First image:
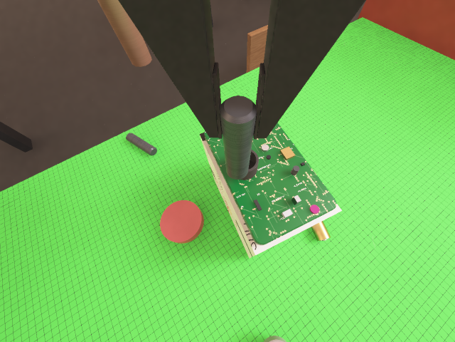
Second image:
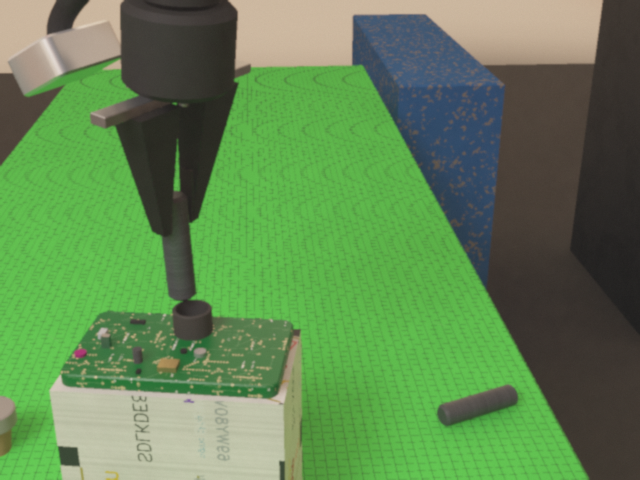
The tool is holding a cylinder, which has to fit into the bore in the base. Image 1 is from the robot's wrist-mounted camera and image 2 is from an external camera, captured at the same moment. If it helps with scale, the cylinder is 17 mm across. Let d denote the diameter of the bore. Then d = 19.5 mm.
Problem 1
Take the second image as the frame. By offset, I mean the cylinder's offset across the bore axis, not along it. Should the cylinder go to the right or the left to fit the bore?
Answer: It should go to the right.

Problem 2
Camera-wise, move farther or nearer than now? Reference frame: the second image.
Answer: Nearer

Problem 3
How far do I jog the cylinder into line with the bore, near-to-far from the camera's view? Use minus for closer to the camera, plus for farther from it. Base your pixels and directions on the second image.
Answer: -12 mm

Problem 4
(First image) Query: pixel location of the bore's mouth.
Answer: (244, 159)

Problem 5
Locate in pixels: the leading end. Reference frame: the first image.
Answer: (237, 170)

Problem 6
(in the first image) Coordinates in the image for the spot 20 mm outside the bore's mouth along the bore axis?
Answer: (244, 145)

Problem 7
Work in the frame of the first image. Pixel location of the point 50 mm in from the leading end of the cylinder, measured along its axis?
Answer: (237, 128)

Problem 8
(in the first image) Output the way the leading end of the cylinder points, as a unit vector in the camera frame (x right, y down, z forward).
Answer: [0.00, 0.43, 0.90]

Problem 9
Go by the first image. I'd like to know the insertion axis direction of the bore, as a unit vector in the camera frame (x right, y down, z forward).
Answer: [0.03, 0.45, 0.89]

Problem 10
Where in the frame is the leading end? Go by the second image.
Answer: (182, 296)

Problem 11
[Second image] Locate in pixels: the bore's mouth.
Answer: (192, 308)

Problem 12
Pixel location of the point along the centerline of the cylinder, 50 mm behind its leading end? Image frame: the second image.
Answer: (174, 219)

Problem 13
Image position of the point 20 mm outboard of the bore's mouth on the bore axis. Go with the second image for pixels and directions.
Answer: (190, 277)

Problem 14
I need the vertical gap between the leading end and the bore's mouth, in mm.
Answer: 2 mm

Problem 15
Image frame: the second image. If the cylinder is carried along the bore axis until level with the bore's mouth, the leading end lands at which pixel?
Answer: (183, 299)

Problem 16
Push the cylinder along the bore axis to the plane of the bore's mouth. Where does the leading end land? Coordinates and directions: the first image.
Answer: (237, 172)
